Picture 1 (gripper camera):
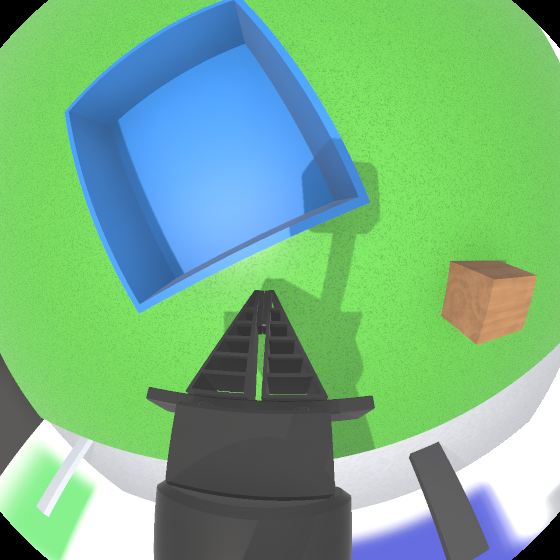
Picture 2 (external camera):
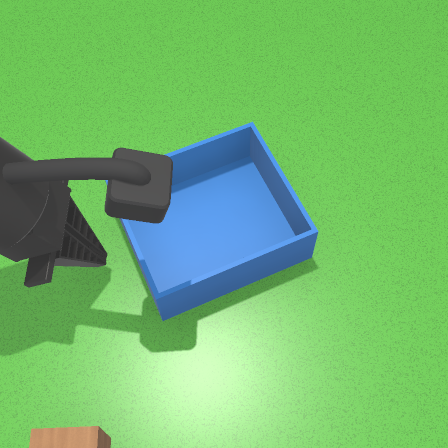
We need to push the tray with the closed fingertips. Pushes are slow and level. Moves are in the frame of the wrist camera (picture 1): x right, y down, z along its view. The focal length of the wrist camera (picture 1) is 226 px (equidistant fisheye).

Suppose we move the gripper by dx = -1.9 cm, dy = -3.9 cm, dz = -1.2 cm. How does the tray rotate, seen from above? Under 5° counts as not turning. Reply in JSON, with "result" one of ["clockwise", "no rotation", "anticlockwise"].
{"result": "no rotation"}
